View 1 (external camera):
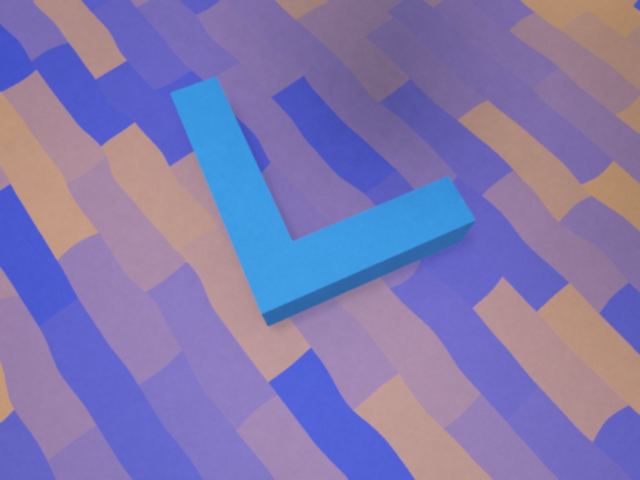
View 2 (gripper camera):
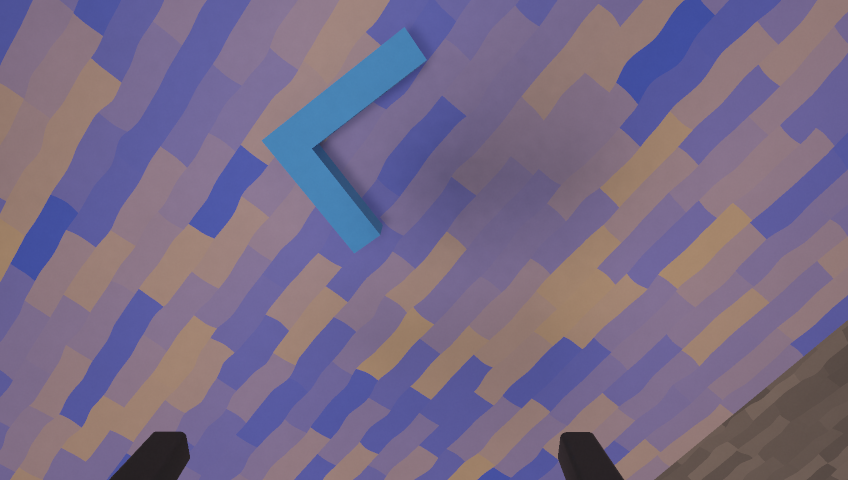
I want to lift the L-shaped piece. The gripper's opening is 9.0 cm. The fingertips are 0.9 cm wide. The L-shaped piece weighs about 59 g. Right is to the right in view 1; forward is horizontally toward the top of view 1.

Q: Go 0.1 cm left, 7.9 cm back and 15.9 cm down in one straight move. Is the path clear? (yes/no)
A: yes
